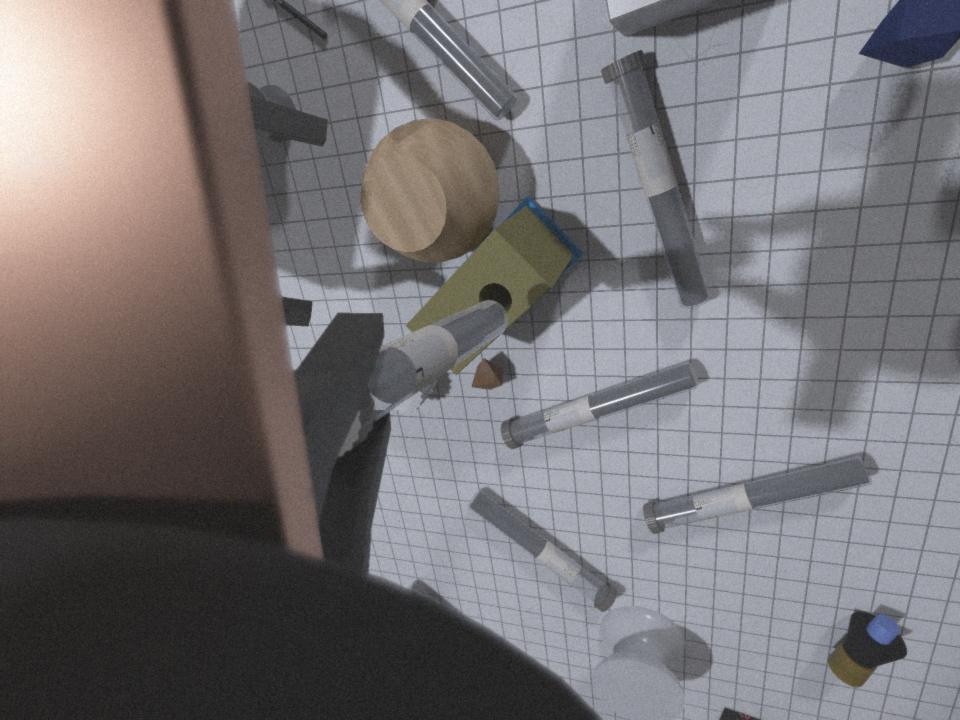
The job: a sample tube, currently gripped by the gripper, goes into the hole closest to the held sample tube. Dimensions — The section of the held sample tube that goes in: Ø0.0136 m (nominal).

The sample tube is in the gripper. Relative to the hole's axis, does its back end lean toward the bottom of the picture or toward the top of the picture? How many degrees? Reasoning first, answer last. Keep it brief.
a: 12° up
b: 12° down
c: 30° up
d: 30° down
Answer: Tip at [490, 318]
50 mm back along its center line: [438, 347]
If it were straight, that would be at [437, 380]
The difference has a component of 31.9 px toward the top of the picture
At about 3.16 px/mm, that's 31.9 / 3.16 = 10.1 mm
Its back end leans asin(10.1 / 50) = 12° that way, so its tip points toward the bottom of the picture
So: a

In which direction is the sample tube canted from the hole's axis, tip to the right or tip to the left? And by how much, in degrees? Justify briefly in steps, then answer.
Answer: Tip at [490, 318]
50 mm back along its center line: [438, 347]
If it were straight, that would be at [437, 380]
The difference has a component of 0.7 px to the right
At about 3.32 px/mm, that's 0.7 / 3.32 = 0.2 mm
Its back end leans asin(0.2 / 50) = 0° that way
So: 0°

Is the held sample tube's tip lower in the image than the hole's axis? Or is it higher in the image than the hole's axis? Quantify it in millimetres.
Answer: higher, 4.1 mm

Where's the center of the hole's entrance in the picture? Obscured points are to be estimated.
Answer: [495, 299]

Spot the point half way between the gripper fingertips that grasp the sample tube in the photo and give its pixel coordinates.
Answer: [365, 374]

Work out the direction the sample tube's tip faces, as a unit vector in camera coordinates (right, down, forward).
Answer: [0.31, -0.23, 0.92]

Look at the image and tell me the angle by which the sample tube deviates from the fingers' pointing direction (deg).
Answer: 23°

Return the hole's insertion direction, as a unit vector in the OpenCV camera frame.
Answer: [0.32, -0.42, 0.85]

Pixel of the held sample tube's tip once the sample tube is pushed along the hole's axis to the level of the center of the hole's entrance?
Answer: [512, 292]
